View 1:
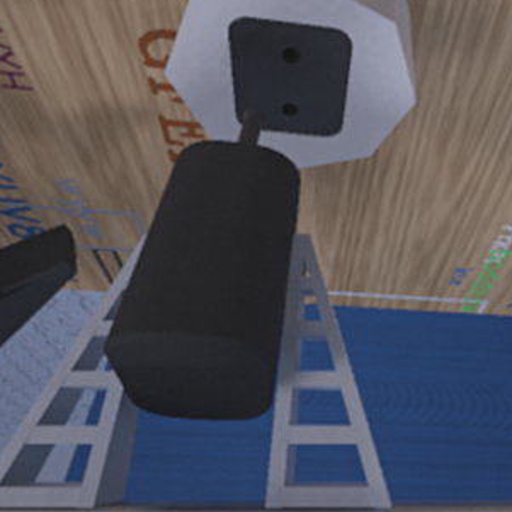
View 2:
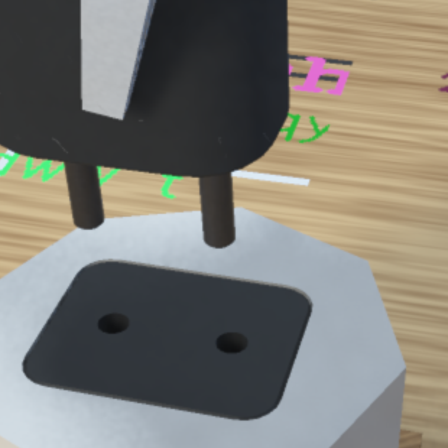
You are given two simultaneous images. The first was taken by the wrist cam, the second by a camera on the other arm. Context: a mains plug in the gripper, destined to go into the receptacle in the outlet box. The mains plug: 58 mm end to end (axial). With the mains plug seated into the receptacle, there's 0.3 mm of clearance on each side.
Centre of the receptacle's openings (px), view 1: (290, 84)
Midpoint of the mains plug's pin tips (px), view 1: (255, 143)
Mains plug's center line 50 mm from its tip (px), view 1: (206, 342)
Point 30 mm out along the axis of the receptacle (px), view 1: (275, 165)
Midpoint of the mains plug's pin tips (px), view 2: (153, 232)
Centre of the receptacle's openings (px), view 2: (172, 332)
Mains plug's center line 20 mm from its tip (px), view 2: (139, 103)
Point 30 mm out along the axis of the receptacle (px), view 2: (160, 167)
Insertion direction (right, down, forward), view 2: [-0.01, 0.79, 0.61]
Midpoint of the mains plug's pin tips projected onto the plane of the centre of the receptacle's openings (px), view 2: (163, 357)
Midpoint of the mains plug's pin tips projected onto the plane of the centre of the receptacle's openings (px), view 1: (269, 83)
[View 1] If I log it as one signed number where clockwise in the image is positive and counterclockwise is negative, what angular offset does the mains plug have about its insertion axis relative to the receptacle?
2°
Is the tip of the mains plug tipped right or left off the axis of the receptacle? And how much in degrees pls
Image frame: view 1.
0°
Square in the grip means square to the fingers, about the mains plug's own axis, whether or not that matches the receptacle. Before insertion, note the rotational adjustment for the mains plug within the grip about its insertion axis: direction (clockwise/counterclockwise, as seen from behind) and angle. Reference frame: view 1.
Counterclockwise, 10°
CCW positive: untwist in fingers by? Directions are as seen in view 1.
+10°
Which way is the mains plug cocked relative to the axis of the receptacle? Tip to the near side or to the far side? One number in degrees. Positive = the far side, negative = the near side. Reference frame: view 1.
2
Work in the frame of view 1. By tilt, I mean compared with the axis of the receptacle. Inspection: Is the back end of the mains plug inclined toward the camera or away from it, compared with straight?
The back end is inclined 2° toward the camera.
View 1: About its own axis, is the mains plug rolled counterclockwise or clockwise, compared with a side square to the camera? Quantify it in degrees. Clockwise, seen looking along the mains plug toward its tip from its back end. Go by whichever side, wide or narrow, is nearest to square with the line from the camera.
Counterclockwise, 10°
